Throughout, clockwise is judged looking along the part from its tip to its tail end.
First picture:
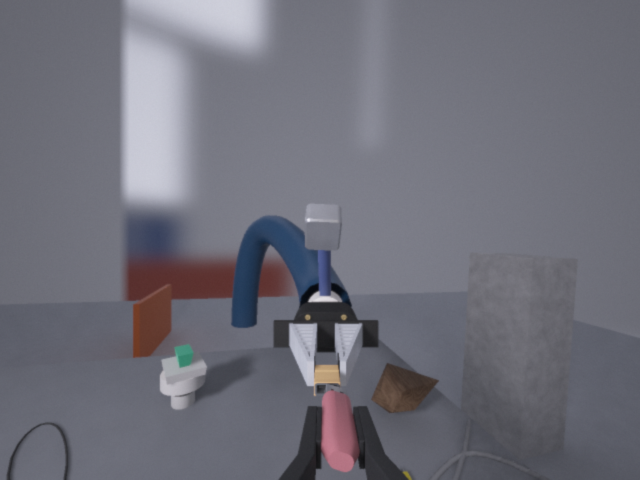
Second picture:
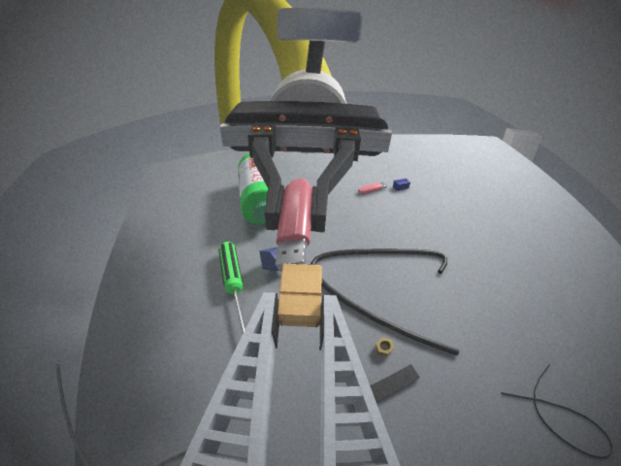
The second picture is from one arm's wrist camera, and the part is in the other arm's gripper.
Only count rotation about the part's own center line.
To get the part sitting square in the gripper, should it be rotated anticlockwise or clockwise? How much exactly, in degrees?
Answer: Clockwise, 17°
